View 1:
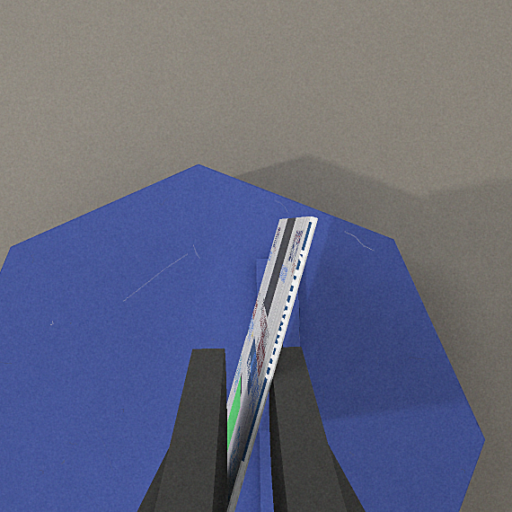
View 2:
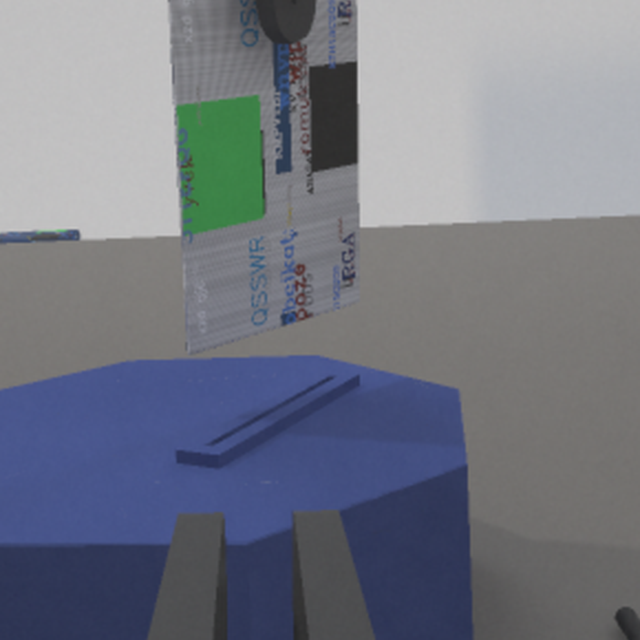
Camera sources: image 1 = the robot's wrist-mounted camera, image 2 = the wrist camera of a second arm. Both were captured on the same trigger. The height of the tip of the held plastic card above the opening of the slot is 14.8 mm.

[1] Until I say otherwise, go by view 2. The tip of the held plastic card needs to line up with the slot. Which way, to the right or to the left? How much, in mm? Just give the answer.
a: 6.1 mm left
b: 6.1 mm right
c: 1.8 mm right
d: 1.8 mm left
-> d
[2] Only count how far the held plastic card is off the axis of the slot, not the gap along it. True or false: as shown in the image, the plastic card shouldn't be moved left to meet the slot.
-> False
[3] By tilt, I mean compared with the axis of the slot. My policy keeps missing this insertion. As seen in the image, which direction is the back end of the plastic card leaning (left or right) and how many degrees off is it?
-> Right, 2 degrees
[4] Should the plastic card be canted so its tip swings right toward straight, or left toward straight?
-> Right
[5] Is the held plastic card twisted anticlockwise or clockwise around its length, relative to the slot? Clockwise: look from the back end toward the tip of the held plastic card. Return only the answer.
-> clockwise
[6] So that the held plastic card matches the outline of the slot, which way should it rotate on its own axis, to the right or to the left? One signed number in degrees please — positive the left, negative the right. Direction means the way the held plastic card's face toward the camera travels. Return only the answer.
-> -17
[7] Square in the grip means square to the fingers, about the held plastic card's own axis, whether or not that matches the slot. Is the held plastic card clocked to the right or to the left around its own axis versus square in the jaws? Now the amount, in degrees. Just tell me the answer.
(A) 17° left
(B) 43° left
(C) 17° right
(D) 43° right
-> A
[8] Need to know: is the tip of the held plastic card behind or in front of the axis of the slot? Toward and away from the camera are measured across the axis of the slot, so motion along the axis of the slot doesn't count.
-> behind
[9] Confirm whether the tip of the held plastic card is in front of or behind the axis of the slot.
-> behind
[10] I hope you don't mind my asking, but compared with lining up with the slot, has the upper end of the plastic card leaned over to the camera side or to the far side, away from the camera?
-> Camera side
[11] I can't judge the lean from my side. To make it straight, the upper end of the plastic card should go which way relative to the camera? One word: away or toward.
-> away
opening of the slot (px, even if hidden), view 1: x=279, y=390
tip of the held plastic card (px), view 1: x=248, y=335
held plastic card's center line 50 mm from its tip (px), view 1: x=249, y=378
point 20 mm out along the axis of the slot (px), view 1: x=277, y=404
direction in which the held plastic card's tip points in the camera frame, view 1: [-0.01, 0.04, 1.00]
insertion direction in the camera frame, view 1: [0.06, 0.10, 0.99]
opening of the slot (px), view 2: x=276, y=408
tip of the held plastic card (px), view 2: x=279, y=326
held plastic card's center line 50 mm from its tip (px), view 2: x=272, y=109
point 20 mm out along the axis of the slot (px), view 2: x=270, y=319
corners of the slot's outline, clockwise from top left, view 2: x=204, y=444, x=328, y=376, x=336, y=377, x=213, y=445
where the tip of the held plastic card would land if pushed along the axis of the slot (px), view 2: x=283, y=388
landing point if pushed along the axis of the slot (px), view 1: x=252, y=330
